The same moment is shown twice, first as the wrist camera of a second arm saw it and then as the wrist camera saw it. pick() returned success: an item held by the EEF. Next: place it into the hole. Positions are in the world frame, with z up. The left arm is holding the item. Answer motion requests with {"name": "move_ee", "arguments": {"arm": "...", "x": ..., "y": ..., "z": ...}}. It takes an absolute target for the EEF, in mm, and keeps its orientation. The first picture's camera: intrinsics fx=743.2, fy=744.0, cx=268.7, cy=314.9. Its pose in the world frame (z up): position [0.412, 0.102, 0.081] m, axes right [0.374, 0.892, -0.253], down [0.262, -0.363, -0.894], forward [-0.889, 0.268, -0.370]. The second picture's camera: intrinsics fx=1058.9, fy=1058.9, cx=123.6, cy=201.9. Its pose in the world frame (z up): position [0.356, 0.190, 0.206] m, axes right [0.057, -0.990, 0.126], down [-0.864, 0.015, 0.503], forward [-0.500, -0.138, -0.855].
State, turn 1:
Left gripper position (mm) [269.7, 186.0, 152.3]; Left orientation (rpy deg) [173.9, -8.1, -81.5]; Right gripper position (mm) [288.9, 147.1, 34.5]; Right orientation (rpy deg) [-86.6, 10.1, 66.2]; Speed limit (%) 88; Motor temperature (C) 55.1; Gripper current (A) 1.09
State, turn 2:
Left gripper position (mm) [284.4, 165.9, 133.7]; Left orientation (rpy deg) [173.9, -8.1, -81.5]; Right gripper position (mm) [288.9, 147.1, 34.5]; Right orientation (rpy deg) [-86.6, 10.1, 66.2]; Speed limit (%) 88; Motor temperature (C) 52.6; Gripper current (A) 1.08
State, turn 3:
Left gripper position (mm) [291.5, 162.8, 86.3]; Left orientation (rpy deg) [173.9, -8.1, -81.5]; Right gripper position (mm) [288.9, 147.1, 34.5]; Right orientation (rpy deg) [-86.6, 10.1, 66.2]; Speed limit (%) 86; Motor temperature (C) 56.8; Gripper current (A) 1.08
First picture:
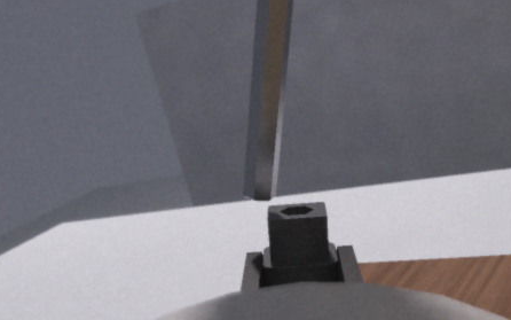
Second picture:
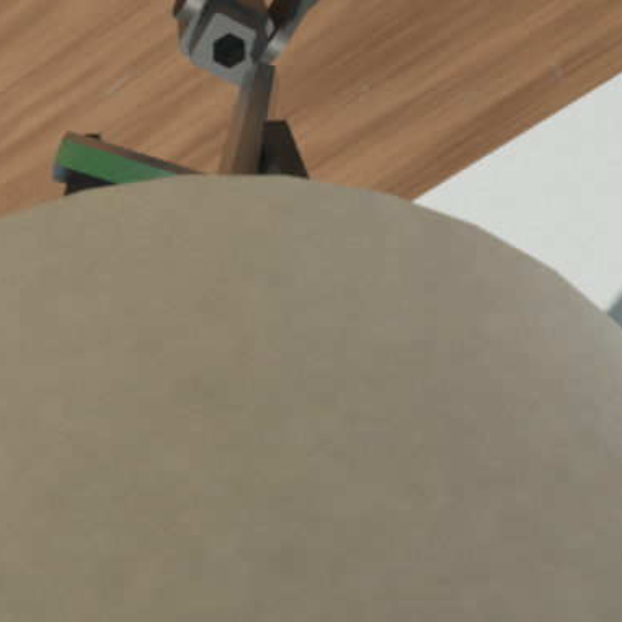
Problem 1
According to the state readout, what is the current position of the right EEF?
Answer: [288.9, 147.1, 34.5]
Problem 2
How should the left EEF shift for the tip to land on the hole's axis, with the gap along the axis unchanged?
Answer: {"name": "move_ee", "arguments": {"arm": "left", "x": 294.9, "y": 168.2, "z": 85.2}}
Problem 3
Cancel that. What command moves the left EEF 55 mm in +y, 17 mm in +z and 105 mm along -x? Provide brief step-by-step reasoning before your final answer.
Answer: Now at [291.5, 162.8, 86.3]
Move by [-105.0, 55.0, 17.0]
x: 291.5 - 105.0 = 186.5
y: 162.8 + 55.0 = 217.8
z: 86.3 + 17.0 = 103.3
=> {"name": "move_ee", "arguments": {"arm": "left", "x": 186.5, "y": 217.8, "z": 103.3}}
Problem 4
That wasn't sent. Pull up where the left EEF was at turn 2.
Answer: [284.4, 165.9, 133.7]
